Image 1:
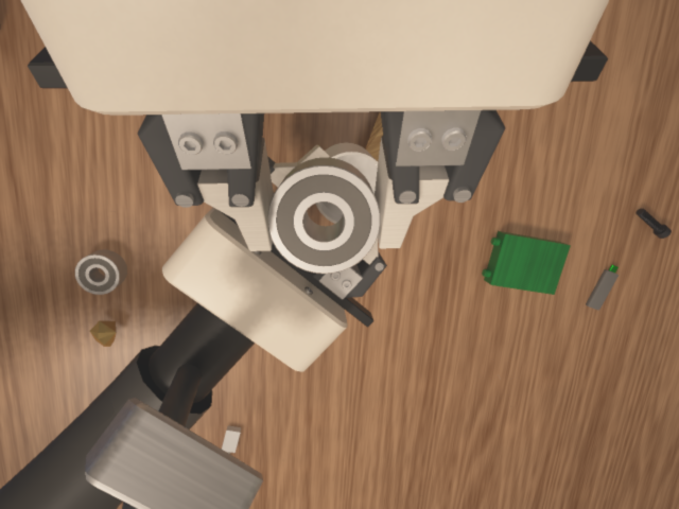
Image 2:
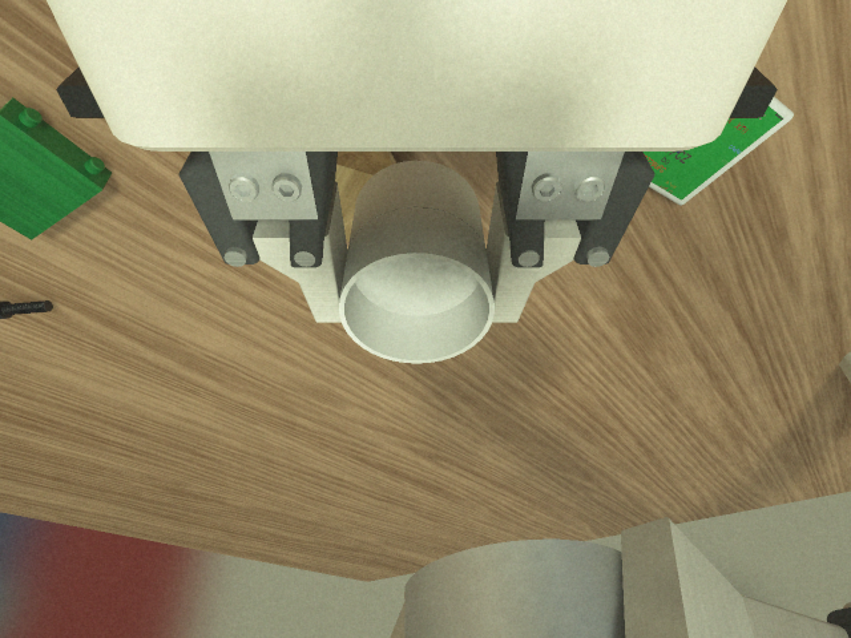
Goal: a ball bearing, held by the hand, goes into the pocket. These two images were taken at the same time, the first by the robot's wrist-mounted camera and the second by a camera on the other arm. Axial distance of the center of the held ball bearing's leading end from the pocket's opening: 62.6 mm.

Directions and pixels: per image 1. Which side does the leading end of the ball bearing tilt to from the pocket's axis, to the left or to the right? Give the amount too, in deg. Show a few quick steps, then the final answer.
Leading end at (325, 208)
10 mm back along its center line: (324, 215)
If it were straight, that would be at (325, 216)
The difference has a component of 1.4 px to the left
At about 3.06 px/mm, that's 1.4 / 3.06 = 0.5 mm
Its back end leans asin(0.5 / 10) = 3° that way, so its leading end points to the right
Answer: right, 3°
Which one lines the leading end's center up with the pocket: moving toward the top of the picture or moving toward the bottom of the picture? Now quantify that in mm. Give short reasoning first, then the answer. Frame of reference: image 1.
Leading end at (325, 208), pocket at (351, 190)
Gap along the axis ≈ 62.6 mm
Pushed straight in, it lands at (323, 175)
Its miss has a component of 15.6 px toward the top of the picture
Scale that way ≈ 1.98 px/mm
Offset = 15.6 / 1.98 = 7.9 mm
Answer: down, 7.9 mm
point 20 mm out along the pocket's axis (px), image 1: (354, 200)
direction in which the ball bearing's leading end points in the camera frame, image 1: [0.01, -0.35, 0.94]
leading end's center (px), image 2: (518, 586)
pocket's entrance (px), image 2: (416, 314)
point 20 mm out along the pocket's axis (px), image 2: (416, 378)
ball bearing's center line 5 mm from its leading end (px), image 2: (525, 624)
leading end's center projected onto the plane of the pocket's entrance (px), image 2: (481, 303)
